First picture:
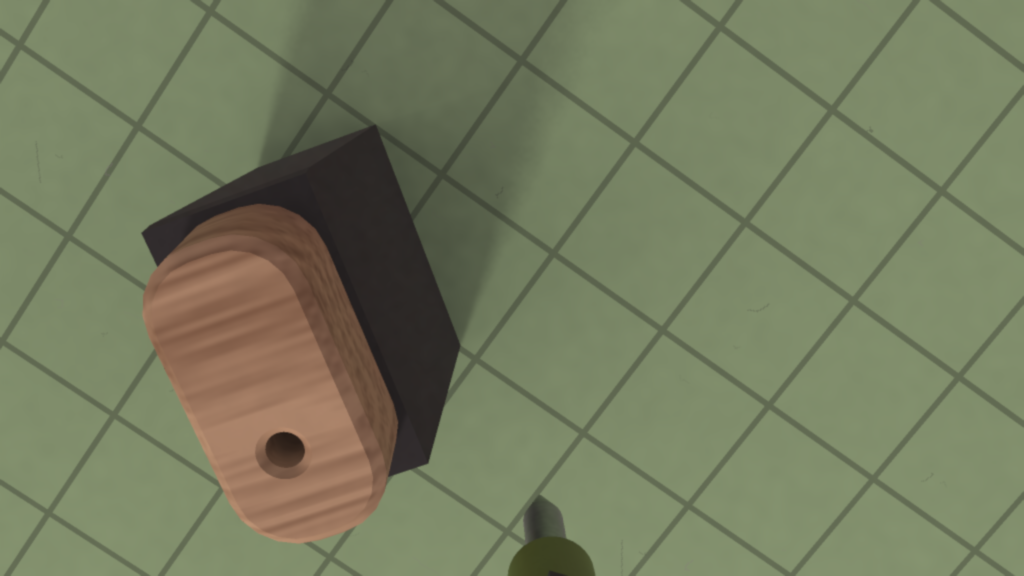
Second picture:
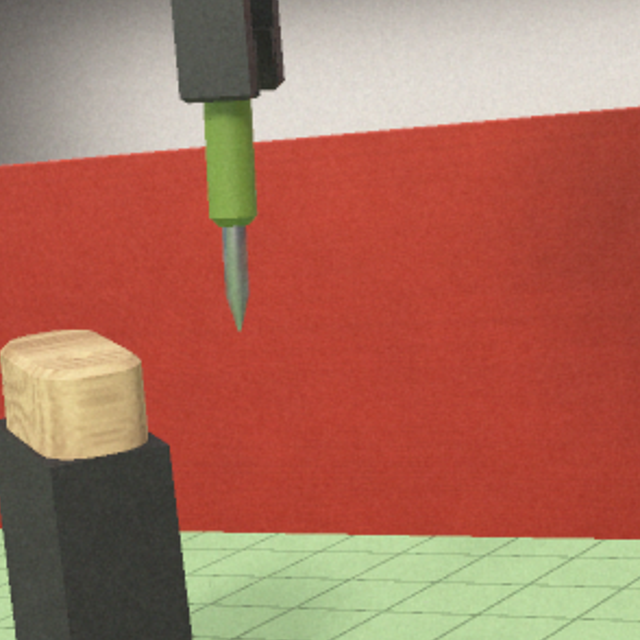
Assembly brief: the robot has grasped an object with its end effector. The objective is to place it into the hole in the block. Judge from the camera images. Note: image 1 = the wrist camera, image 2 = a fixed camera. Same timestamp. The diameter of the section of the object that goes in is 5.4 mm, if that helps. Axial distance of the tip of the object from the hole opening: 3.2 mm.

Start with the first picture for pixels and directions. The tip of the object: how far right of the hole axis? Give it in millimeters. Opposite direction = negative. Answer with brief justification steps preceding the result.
Leading end at [539, 497], hole at [283, 453]
Gap along the axis ≈ 3.2 mm
Pushed straight in, it lands at [539, 487]
Its miss has a component of 257.6 px right
Scale that way ≈ 6.92 px/mm
Offset = 257.6 / 6.92 = 37.2 mm
Final answer: 37.2
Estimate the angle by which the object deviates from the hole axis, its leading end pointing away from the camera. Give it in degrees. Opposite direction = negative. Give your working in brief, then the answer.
If it were straight, the object would be seen about 28° from end-on
It's seen about 23° from end-on
Its tail end leans 28 - 23 = 5° closer to the camera, so its leading end points farther from the camera
Final answer: 5
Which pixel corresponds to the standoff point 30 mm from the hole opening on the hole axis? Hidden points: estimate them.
[238, 561]
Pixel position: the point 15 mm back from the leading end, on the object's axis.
[546, 541]
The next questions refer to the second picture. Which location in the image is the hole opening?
[75, 355]
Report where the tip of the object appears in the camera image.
[239, 330]
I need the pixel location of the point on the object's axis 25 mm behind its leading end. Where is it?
[233, 218]
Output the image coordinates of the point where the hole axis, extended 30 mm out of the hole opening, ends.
[62, 223]
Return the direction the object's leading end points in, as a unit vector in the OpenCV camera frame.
[0.05, 1.00, 0.01]
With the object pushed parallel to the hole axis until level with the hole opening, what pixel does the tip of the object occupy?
[240, 344]
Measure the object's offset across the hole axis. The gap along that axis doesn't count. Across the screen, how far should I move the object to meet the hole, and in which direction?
36.6 mm to the left
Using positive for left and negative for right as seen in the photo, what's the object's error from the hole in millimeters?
-36.6 mm
